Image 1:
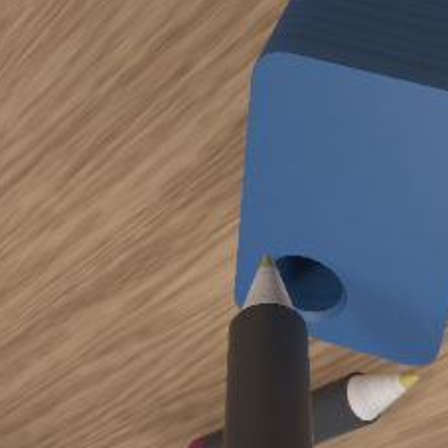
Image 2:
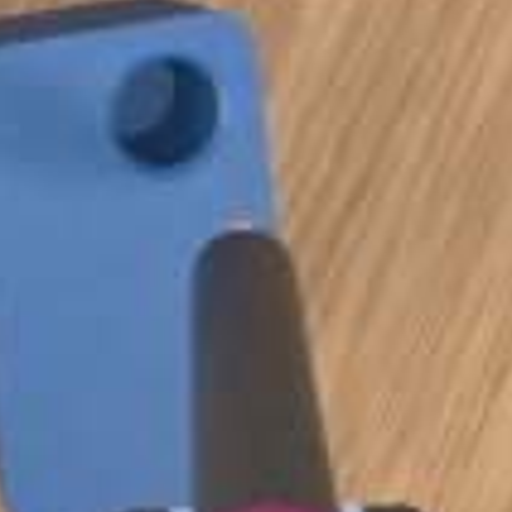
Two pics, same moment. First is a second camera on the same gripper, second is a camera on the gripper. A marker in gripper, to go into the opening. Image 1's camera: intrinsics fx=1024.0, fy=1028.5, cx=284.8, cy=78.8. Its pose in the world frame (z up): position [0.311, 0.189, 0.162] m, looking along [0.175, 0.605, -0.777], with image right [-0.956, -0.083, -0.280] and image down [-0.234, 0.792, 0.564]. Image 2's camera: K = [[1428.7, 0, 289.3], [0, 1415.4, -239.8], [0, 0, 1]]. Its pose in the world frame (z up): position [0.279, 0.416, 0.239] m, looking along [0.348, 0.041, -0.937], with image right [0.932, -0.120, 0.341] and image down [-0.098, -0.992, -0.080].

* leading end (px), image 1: [267, 257]
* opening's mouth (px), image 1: [302, 289]
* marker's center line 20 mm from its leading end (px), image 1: [268, 323]
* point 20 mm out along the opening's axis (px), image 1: [277, 356]
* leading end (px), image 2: [238, 219]
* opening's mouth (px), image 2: [170, 113]
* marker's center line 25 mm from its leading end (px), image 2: [244, 287]
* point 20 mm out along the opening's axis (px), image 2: [204, 133]
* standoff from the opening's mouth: 9 mm
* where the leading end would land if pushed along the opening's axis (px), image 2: [222, 207]
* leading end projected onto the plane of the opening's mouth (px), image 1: [279, 228]

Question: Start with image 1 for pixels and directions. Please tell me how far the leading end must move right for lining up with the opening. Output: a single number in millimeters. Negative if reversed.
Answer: 10

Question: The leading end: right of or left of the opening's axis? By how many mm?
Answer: 10 mm left

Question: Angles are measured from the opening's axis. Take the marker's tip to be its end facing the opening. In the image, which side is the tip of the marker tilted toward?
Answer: Left

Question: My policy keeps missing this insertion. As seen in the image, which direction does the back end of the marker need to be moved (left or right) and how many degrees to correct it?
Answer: Left, 15 degrees

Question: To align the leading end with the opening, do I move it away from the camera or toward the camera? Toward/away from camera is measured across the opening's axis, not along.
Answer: away

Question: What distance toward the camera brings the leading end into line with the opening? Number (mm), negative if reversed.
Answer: -16

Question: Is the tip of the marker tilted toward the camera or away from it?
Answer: away

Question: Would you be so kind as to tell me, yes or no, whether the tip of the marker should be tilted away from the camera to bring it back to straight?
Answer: No
